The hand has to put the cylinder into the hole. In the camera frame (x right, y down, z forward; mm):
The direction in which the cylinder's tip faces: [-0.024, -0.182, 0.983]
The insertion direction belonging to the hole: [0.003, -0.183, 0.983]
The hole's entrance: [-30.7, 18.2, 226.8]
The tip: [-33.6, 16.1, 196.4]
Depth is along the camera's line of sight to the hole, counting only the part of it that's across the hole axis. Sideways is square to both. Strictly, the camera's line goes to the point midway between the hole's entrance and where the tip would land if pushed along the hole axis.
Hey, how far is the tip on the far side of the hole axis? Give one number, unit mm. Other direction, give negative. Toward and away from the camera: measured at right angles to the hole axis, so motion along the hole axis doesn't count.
-5.1

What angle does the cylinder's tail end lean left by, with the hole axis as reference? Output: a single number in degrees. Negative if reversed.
-1

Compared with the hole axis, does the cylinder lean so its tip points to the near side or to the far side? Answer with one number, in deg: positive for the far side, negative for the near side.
1

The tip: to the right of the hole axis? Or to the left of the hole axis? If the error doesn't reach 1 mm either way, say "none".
Left
